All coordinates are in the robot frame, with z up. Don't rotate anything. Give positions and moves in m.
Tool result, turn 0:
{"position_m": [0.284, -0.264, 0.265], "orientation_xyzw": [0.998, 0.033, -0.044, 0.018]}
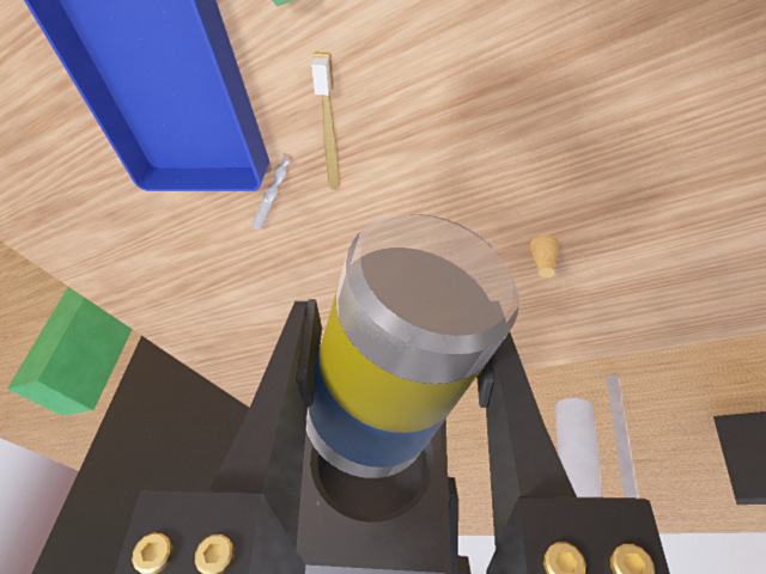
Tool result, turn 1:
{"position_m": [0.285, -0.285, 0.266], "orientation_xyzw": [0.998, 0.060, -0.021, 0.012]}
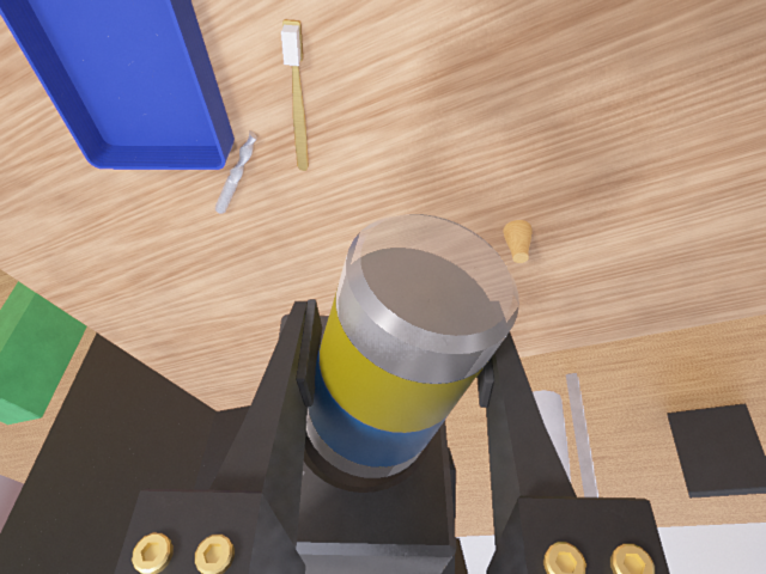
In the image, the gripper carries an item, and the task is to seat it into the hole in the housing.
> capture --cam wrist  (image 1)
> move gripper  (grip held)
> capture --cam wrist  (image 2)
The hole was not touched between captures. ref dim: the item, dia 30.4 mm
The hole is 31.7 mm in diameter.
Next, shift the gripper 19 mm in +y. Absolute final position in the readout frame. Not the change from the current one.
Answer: [0.285, -0.266, 0.266]

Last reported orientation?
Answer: [0.998, 0.060, -0.021, 0.012]

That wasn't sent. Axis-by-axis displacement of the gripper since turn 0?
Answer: [0.001, -0.021, 0.001]
